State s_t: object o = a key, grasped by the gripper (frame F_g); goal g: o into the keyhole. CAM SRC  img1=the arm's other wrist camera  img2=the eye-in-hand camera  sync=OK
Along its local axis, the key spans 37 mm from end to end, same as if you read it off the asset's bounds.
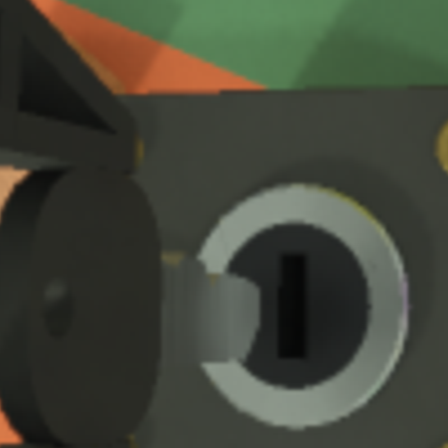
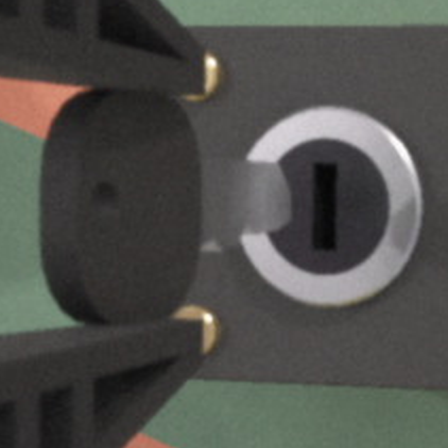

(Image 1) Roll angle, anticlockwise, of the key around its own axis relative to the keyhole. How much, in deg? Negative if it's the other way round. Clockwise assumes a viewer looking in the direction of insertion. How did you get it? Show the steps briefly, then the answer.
Across its leading end, its midline runs from (249, 322) to (249, 290)
Matched to the keyhole, that would run from (249, 322) to (249, 290)
So it's rolled about 0°
So: 0
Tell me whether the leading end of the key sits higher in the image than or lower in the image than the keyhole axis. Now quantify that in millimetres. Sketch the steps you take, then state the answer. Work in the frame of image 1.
Leading end at (249, 306), keyhole at (292, 305)
Gap along the axis ≈ 10.0 mm
Pushed straight in, it lands at (295, 306)
Its miss has a component of 0.5 px toward the bottom of the picture
Scale that way ≈ 11.4 px/mm
Offset = 0.5 / 11.4 = 0.0 mm
So: 0.0 mm
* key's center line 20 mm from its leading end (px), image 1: (136, 306)
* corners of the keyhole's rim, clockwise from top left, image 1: (279, 252), (308, 252), (306, 359), (278, 358)
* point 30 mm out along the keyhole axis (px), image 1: (132, 305)
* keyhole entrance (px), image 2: (324, 206)
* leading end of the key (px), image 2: (281, 206)
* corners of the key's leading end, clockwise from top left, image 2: (271, 193), (290, 193), (290, 220), (271, 219)
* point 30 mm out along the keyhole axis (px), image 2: (181, 208)
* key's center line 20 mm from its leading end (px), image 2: (178, 207)
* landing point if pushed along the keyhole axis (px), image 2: (322, 206)
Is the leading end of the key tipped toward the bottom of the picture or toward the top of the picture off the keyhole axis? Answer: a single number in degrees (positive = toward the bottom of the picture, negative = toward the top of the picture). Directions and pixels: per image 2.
0
